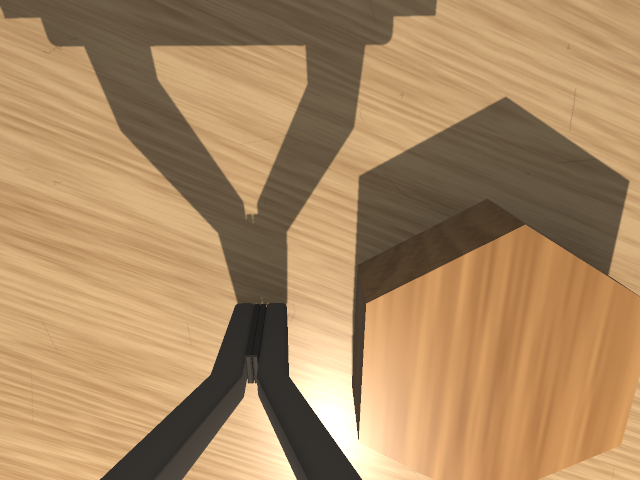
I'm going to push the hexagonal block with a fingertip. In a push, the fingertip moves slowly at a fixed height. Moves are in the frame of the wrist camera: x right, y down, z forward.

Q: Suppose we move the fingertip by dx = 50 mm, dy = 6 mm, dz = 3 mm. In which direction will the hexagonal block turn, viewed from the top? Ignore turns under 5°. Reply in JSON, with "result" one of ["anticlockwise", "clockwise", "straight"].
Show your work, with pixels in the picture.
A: The push goes from (261, 316) to (422, 335).
In the picture, it goes mostly right.
The center of mass is at (484, 351). Projected to the push's height, it's at (476, 339).
The push's line passes through the center of mass.
Pushing right, through the center of mass, slides it with almost no turn.
Answer: {"result": "straight"}

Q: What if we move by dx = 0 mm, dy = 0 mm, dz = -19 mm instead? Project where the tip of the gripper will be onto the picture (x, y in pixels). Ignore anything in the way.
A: (253, 327)
